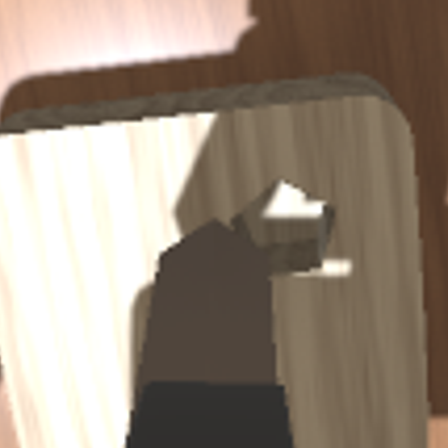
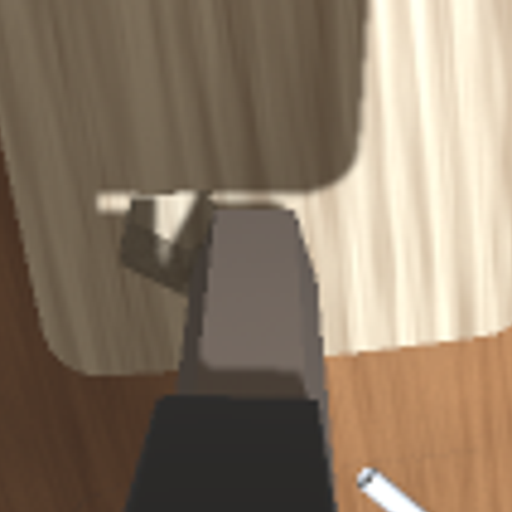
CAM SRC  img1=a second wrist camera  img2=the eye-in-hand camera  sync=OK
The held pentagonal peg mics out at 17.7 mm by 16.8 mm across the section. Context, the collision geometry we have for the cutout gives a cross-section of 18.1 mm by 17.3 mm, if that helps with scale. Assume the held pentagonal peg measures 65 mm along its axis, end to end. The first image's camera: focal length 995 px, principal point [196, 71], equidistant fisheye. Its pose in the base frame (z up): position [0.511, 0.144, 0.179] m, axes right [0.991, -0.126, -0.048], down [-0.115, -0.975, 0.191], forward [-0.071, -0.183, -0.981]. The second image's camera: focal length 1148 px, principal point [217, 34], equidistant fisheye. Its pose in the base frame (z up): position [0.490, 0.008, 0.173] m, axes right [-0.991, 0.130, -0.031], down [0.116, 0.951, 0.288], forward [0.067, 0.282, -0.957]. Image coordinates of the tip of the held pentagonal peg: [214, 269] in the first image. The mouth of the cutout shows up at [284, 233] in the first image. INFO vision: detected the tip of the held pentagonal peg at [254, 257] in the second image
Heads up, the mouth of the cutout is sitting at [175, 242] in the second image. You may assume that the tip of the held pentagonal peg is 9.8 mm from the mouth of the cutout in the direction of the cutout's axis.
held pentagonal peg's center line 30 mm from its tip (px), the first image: [208, 362]
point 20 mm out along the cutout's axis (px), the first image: [289, 278]
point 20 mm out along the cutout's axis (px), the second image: [166, 310]
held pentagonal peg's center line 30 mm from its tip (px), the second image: [251, 366]
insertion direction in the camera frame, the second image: [0.03, -0.29, 0.96]
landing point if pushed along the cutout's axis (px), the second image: [254, 226]
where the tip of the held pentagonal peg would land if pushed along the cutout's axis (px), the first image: [215, 247]
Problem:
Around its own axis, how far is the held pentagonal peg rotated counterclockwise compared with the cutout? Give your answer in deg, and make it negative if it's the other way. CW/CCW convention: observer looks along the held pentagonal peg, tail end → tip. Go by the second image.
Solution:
-7
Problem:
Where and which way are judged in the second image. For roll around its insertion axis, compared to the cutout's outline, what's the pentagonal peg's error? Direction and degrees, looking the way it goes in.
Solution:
Clockwise 7°
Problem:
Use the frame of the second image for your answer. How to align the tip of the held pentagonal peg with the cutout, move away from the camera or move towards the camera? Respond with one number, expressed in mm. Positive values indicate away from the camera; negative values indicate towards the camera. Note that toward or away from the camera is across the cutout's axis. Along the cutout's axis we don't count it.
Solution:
3.6
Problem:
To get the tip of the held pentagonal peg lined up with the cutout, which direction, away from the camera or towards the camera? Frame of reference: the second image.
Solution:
away
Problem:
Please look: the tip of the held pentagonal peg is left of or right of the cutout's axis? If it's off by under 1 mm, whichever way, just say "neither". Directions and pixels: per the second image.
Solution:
right
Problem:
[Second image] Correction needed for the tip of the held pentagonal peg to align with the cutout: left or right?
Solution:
left
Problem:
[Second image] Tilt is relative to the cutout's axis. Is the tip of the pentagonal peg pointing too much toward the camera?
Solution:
No
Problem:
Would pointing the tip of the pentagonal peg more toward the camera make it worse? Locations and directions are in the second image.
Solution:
No
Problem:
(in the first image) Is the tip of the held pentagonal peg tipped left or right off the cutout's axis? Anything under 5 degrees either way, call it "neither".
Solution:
neither
